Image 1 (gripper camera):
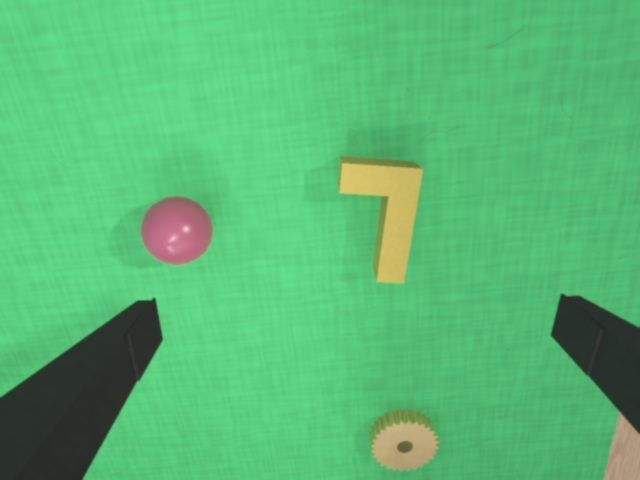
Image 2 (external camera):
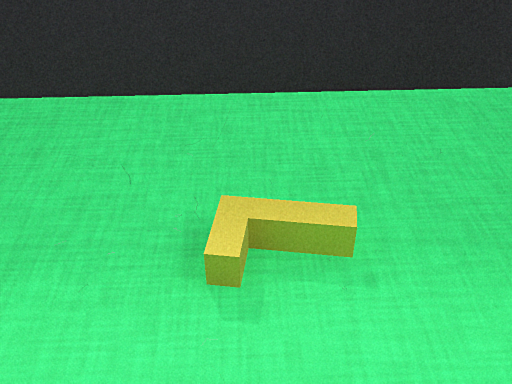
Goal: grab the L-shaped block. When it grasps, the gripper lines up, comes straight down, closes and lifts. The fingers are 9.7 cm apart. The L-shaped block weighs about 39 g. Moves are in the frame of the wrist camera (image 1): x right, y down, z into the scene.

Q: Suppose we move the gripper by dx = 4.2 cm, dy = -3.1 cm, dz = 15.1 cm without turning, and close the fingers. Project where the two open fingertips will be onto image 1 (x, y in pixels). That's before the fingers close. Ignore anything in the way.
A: (325, 221) and (482, 219)

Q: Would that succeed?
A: No.
